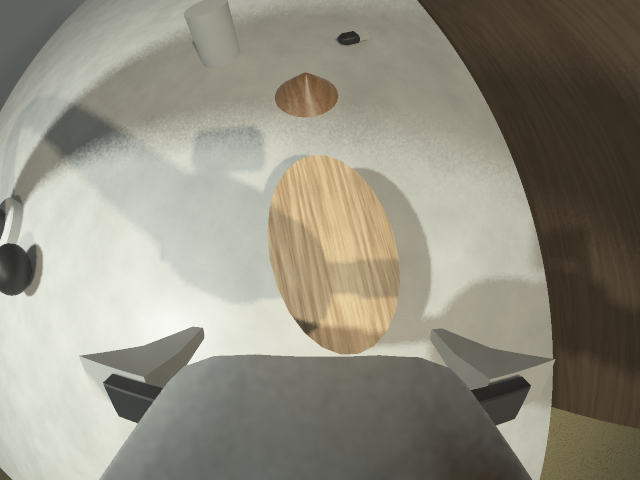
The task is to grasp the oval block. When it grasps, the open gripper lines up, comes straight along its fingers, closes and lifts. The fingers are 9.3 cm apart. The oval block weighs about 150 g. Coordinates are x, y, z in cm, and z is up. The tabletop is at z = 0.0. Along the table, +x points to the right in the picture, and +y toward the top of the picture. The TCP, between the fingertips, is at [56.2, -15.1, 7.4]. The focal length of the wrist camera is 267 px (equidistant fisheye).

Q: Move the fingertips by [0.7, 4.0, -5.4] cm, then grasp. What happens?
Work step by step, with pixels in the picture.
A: Open fingertips: [253, 261] and [402, 262]
Their height above the table: 2.0 cm
Way in: clear.
The fingers overlap it by 2.1 cm from their tips.
Width at the pads: 7.0 cm
Once gripped, the pads press on it head-on.
Weight: about 150 g
Center of mass: [331, 253]
The pads can hold that.
Answer: It's held firmly, and lifts cleanly.

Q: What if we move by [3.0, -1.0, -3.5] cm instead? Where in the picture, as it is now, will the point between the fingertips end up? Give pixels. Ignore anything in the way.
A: [375, 349]

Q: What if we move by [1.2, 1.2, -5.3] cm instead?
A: [338, 308]

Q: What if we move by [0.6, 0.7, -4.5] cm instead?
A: [327, 319]

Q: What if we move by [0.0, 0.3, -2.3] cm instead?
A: [317, 326]

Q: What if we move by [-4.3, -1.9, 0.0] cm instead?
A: [212, 378]

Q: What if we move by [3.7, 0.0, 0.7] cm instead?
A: [414, 336]

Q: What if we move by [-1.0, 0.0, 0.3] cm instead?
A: [291, 339]
